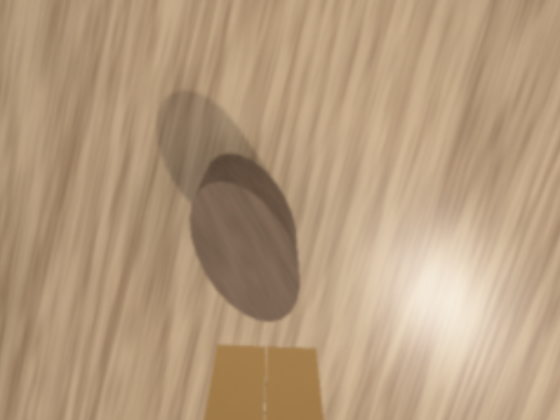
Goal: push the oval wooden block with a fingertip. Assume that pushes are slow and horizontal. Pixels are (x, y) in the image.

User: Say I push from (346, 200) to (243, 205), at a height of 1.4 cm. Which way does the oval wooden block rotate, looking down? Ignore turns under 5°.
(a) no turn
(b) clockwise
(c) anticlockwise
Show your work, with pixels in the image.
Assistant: In the image, it goes mostly left.
The center of mass is at (248, 232). Projected to the push's height, it's at (248, 225).
The push's line passes above the center of mass.
Pushing left, above the center of mass, turns it counterclockwise.
Answer: c
